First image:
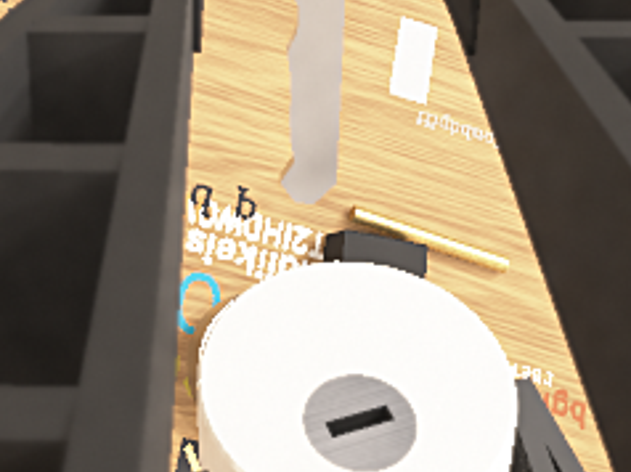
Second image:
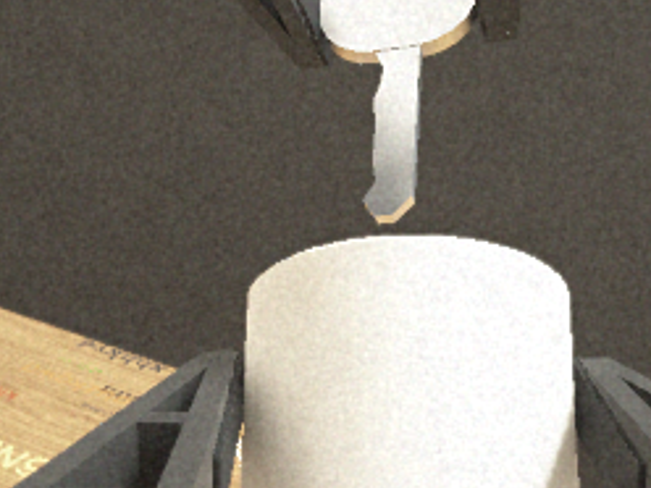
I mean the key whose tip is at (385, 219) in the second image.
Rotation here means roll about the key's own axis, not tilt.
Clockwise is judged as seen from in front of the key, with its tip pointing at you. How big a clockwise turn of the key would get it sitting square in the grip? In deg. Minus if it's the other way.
0
